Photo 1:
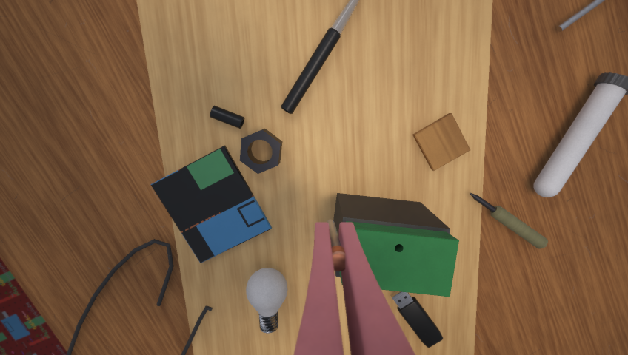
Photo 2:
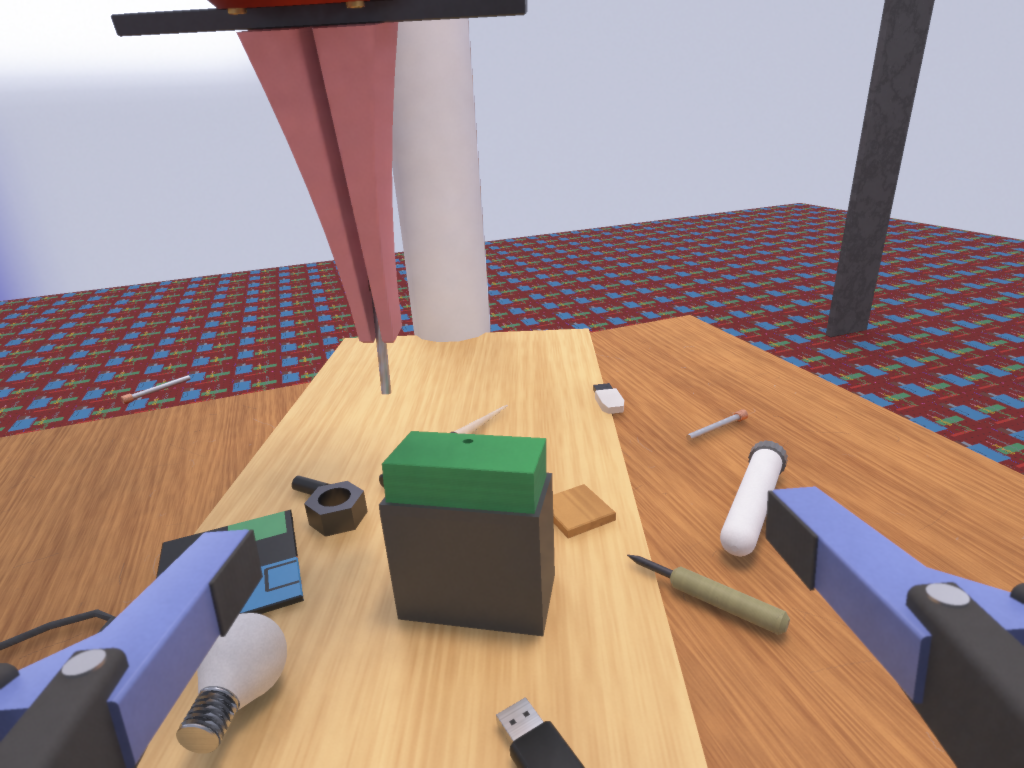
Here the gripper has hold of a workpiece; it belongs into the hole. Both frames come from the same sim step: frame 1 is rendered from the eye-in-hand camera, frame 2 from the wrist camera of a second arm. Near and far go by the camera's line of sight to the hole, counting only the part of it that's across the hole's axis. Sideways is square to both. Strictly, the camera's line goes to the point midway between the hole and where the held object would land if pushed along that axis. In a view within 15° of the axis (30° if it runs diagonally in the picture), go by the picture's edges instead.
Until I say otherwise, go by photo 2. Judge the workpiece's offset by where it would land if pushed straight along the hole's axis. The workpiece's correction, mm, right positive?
31.0 mm
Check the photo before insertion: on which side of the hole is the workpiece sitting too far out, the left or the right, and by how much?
The left, 31.0 mm
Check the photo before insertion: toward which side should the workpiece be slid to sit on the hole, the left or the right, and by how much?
The right, 31.0 mm
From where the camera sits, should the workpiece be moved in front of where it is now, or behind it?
in front
